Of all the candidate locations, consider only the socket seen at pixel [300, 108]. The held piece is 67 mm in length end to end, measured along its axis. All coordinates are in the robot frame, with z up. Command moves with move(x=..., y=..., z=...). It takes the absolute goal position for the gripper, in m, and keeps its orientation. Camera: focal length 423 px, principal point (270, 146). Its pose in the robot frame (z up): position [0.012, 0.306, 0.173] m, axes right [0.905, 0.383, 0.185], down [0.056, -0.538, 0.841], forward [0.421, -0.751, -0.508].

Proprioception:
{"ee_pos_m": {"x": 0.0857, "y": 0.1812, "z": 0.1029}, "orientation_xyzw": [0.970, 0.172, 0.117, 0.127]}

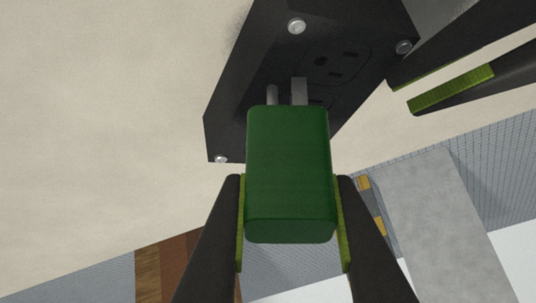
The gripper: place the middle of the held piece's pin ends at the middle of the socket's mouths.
move(x=0.1010, y=0.1658, z=0.1013)

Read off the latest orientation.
[0.970, 0.172, 0.117, 0.127]

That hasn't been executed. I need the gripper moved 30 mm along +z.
move(x=0.0857, y=0.1812, z=0.1329)
